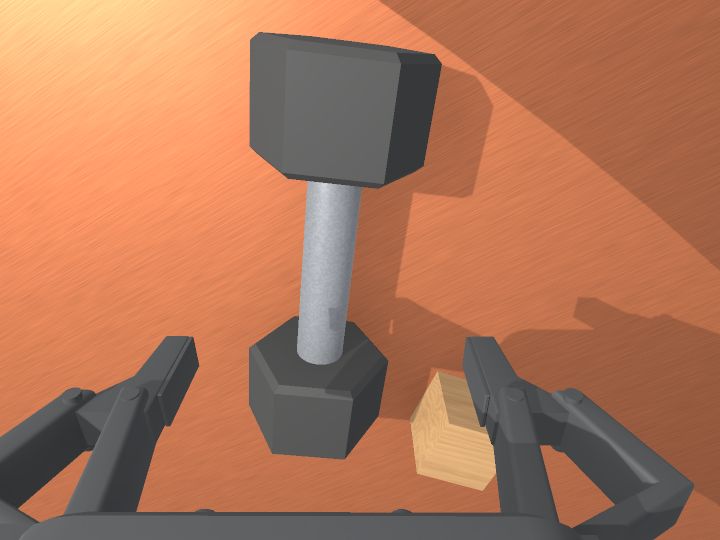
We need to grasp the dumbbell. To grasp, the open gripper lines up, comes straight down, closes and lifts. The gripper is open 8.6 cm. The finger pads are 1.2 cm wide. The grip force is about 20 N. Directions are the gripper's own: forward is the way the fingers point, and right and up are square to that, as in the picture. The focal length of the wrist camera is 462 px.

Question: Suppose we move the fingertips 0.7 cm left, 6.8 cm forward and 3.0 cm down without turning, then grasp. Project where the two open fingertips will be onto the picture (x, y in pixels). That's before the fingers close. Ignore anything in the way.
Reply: (236, 312) and (414, 312)

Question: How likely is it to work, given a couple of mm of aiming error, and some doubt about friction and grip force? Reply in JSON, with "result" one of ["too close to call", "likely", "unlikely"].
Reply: {"result": "unlikely"}

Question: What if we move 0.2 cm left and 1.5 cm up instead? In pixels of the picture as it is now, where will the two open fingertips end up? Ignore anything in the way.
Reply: (181, 311) and (461, 312)

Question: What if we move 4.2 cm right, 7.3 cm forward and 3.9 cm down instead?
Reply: (339, 323) and (510, 323)

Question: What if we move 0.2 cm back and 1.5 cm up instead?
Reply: (186, 315) and (470, 315)

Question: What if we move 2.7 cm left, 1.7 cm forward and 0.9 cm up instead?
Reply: (129, 299) and (377, 299)

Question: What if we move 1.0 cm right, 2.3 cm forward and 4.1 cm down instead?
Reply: (256, 397) and (467, 397)

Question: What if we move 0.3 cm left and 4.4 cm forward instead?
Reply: (222, 283) and (434, 283)

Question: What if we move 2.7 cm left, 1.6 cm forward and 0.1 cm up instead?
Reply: (134, 321) and (379, 321)
